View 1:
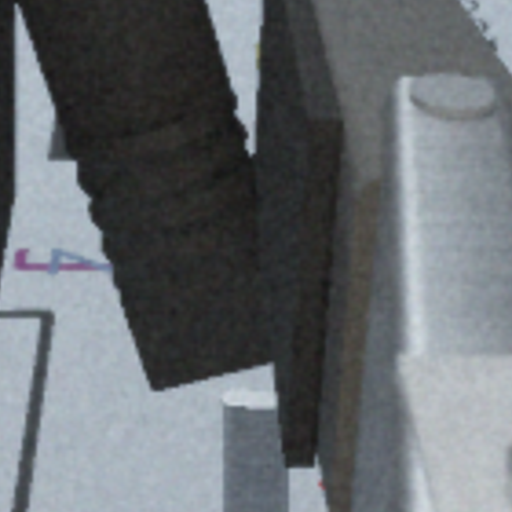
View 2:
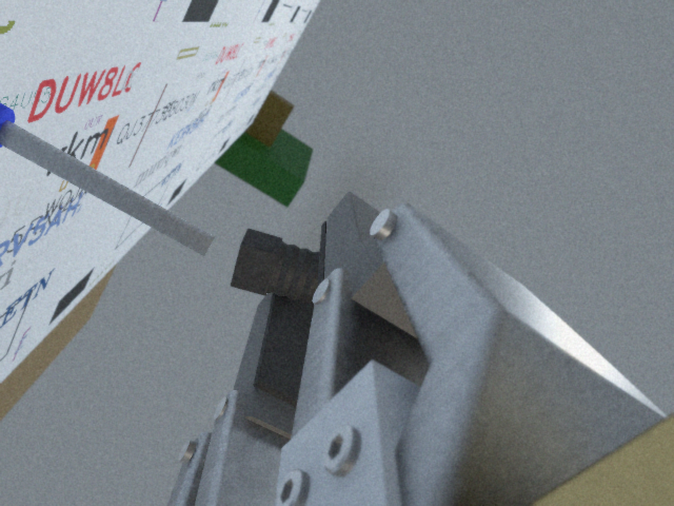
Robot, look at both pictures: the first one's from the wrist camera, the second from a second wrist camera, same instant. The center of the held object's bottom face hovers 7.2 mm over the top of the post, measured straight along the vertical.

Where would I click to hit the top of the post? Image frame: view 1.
(256, 399)
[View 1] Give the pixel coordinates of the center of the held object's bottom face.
(223, 345)
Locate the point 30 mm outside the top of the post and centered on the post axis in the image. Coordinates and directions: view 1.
(258, 87)
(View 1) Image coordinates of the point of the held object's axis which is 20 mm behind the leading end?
(156, 139)
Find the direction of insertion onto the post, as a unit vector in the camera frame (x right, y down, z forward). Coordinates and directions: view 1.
[0.01, 0.91, 0.41]
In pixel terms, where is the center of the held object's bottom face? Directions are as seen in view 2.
(238, 256)
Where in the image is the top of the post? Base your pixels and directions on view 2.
(209, 246)
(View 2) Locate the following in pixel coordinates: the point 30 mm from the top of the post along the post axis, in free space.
(312, 303)
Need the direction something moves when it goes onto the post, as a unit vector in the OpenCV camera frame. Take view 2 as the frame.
[-0.83, -0.50, -0.23]
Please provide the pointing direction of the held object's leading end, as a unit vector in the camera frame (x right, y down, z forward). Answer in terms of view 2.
[-0.95, -0.28, -0.14]
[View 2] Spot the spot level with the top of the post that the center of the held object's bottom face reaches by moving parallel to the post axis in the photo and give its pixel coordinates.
(212, 242)
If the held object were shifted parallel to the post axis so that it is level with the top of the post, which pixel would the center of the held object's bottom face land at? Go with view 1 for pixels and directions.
(223, 415)
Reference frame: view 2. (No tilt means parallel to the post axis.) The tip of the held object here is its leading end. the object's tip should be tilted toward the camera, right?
yes
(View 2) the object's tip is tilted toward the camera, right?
no
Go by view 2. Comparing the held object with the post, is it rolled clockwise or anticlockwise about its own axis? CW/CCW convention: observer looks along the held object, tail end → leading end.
anticlockwise
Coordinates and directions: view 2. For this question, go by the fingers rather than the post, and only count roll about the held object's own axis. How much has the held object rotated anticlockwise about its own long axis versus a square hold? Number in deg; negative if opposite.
0
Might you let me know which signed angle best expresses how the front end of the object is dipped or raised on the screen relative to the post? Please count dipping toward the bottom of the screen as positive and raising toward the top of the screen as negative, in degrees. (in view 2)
+13°
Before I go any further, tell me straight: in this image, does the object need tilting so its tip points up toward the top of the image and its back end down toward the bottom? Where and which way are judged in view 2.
Yes
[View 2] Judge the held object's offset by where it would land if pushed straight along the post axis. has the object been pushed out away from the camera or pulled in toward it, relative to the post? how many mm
pulled in toward the camera, 3.3 mm
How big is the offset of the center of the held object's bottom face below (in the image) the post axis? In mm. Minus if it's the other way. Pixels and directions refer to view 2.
-1.3
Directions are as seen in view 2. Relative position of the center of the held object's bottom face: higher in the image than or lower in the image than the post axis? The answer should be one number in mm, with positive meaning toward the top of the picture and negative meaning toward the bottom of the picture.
1.3
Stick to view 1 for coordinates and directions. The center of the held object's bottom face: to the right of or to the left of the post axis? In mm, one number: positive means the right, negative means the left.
-2.8
